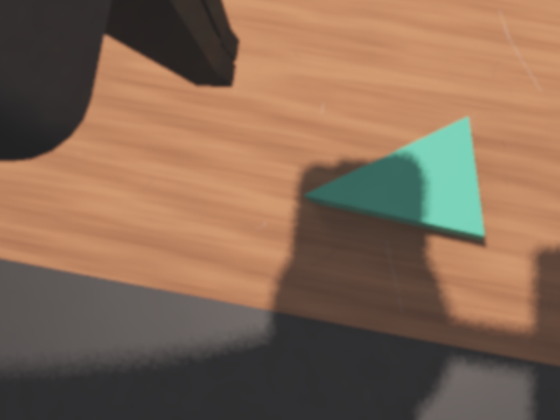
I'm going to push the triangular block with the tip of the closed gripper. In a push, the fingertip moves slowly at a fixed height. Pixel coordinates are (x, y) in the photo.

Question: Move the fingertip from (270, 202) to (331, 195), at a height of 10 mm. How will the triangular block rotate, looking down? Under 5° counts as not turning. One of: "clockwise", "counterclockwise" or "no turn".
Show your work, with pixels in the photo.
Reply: In the photo, it goes mostly right.
The center of mass is at (419, 185).
The push's line passes through the center of mass.
Pushing right, through the center of mass, slides it with almost no turn.
Answer: no turn
